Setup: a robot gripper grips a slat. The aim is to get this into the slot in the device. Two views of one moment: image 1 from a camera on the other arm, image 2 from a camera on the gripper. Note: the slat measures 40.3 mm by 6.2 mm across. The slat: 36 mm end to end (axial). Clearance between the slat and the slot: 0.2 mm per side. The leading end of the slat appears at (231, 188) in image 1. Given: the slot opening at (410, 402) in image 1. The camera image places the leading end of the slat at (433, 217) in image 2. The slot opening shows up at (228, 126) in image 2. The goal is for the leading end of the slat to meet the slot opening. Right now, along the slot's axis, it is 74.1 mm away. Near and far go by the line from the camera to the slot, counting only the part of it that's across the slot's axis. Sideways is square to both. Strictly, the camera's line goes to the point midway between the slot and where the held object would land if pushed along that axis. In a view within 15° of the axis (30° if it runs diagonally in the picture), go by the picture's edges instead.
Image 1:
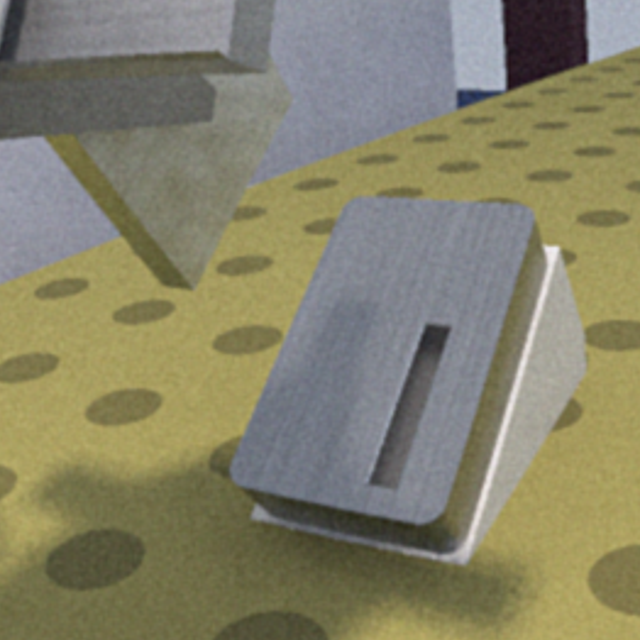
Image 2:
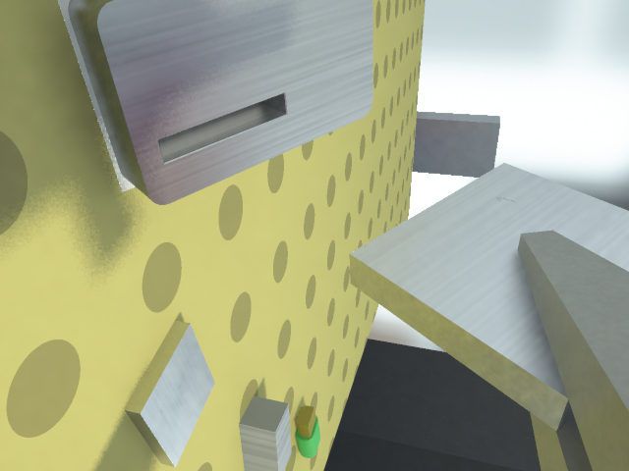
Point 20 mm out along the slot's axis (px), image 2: (270, 149)
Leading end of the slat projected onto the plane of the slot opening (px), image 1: (377, 409)
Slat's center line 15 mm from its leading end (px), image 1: (190, 125)
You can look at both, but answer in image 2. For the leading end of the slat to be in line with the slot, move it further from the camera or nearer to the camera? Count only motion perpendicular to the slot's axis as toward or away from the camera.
Further
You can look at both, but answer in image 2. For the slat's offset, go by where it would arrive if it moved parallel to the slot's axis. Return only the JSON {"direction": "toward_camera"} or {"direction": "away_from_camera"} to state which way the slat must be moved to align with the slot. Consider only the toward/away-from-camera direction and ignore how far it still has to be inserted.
{"direction": "away_from_camera"}
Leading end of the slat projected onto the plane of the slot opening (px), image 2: (214, 105)
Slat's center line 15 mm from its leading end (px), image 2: (506, 255)
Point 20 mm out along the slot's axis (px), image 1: (380, 354)
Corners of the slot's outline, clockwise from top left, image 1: (424, 323), (450, 326), (395, 488), (366, 483)
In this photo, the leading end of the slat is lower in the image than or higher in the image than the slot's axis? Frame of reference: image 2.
Higher
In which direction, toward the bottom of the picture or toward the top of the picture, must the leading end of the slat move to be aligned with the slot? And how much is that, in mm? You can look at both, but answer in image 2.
Down, 3.2 mm
